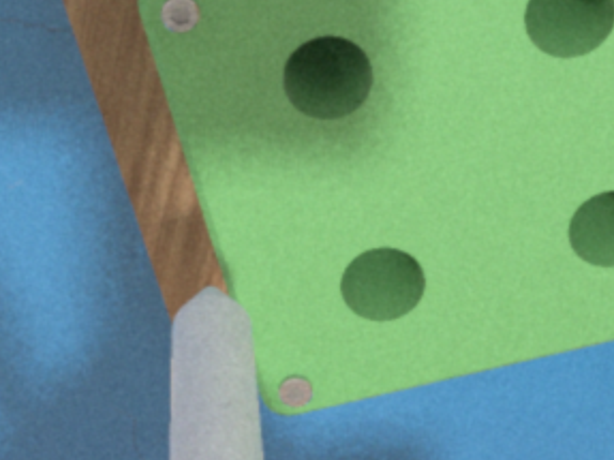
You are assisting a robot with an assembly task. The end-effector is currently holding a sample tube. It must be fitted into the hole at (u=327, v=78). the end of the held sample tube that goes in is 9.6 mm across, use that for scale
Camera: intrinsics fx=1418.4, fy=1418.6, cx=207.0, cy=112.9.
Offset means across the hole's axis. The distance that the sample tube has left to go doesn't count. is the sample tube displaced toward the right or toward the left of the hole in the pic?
toward the left
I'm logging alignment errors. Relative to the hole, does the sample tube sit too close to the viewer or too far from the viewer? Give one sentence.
It sits too far from the viewer.
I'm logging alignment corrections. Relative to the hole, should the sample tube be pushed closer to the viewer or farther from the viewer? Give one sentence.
It should be pushed closer to the viewer.
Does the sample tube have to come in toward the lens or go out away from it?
in
